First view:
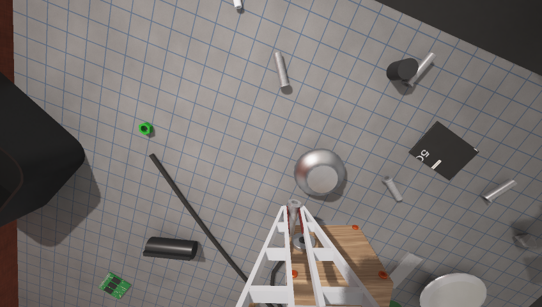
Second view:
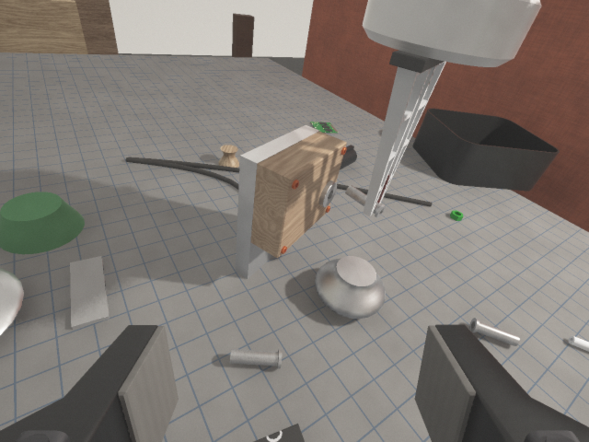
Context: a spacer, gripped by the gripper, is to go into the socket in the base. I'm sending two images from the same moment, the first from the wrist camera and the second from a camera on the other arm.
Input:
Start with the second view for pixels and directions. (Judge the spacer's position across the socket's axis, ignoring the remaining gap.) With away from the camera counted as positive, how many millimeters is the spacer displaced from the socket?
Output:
10.4 mm
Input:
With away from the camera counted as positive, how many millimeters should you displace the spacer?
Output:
-10.4 mm
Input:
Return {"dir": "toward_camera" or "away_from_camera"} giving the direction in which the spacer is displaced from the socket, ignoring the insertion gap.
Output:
{"dir": "away_from_camera"}
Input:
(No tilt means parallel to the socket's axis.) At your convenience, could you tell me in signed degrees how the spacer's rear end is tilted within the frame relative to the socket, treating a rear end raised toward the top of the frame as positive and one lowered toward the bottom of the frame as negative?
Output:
-9.2°
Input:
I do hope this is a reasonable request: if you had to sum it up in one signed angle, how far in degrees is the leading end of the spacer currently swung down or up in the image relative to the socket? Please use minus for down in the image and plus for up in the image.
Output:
+9.2°
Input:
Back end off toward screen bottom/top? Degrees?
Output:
Toward screen bottom, 9.2°
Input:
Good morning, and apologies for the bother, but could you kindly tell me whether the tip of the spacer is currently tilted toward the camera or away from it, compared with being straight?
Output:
Away
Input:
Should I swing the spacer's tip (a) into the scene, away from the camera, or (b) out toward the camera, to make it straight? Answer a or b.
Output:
b
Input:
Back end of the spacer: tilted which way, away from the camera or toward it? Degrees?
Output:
Toward the camera, 5.7°
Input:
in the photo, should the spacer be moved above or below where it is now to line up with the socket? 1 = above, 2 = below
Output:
2
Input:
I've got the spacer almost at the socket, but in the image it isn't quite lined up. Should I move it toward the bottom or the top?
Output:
bottom
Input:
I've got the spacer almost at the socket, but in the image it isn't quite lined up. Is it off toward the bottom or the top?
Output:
top
